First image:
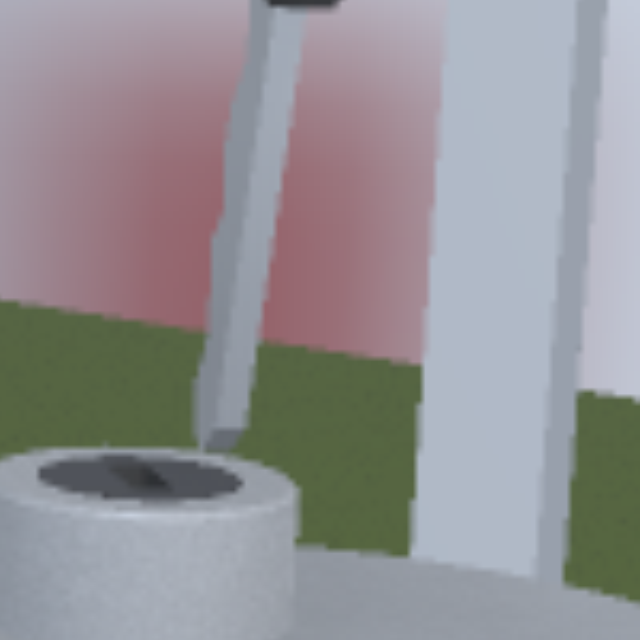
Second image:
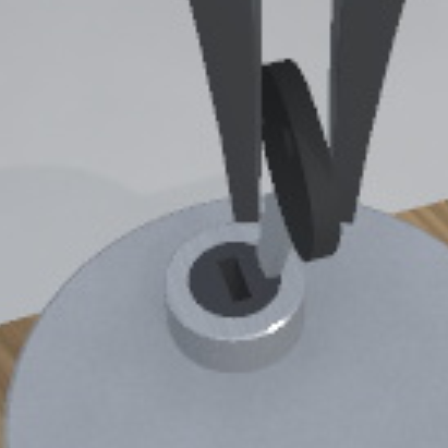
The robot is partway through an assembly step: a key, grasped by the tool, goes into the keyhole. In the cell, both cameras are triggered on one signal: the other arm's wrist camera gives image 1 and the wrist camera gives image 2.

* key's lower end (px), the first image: (212, 441)
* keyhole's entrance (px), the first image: (140, 478)
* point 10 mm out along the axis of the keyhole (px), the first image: (148, 314)
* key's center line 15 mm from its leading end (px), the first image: (243, 227)
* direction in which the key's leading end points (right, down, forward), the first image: [-0.10, 0.80, 0.60]
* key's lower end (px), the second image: (265, 259)
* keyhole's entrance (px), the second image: (234, 279)
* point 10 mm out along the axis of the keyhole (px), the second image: (232, 234)
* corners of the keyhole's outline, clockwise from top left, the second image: (217, 261), (235, 256), (252, 297), (233, 302)
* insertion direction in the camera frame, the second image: [-0.01, 0.46, 0.89]
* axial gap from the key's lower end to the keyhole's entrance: 2.2 mm
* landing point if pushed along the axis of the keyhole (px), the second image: (265, 269)
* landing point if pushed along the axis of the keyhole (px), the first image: (211, 476)
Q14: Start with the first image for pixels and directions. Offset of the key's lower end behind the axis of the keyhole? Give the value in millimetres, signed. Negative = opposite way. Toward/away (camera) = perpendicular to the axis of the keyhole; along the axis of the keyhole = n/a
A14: +1.4
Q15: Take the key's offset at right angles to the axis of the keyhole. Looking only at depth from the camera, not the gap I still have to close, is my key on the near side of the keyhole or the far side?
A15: It's on the far side.
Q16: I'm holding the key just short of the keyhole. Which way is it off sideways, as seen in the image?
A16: Right.
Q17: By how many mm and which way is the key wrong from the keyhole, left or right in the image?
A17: 4.3 mm right
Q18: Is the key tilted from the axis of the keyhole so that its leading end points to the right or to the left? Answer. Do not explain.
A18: left
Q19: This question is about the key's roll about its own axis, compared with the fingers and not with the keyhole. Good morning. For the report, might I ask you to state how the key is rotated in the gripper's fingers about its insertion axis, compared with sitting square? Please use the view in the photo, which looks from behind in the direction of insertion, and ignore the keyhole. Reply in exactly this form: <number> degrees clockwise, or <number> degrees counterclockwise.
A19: 16.3 degrees counterclockwise
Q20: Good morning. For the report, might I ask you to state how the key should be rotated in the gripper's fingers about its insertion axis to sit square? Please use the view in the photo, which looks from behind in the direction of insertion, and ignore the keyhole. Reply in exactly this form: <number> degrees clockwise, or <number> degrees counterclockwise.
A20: 16.3 degrees clockwise
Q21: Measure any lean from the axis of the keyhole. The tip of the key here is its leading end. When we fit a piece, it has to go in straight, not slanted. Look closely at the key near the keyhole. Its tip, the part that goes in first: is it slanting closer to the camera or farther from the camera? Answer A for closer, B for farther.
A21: B
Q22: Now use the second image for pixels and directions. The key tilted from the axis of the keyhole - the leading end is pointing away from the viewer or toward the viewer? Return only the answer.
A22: away
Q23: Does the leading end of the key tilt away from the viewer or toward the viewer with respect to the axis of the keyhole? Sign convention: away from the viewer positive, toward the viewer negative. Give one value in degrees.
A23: +21.4
